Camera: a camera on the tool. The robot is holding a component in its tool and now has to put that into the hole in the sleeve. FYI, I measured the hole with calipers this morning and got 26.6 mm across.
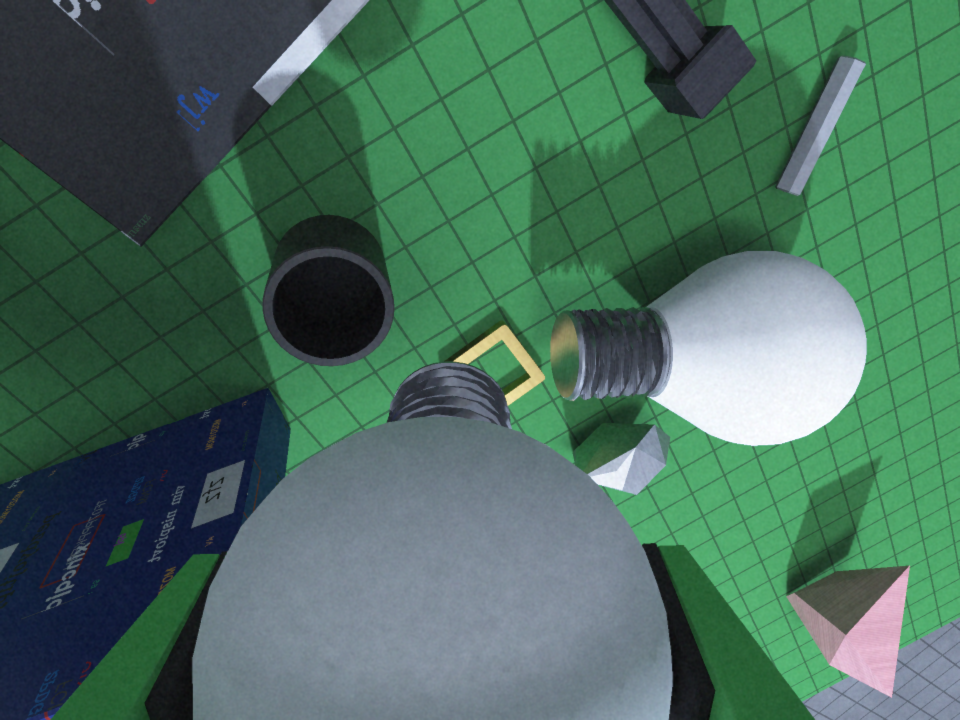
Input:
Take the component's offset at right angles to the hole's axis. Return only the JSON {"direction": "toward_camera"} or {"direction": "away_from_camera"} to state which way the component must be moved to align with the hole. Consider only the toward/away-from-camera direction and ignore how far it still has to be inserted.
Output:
{"direction": "toward_camera"}

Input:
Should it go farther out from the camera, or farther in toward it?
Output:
Farther in toward the camera, 15 mm.

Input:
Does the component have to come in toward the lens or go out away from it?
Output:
in

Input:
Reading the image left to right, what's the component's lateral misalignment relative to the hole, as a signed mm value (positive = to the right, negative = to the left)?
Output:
+23 mm

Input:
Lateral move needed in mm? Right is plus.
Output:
-23 mm

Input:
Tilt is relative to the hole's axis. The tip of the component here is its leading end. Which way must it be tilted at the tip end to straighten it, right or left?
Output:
left

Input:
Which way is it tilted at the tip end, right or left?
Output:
right

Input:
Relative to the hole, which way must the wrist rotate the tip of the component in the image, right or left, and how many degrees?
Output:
Left, 10 degrees

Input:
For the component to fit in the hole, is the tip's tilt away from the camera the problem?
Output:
Yes

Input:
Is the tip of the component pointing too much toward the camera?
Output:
No

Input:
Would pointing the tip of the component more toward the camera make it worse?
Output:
No
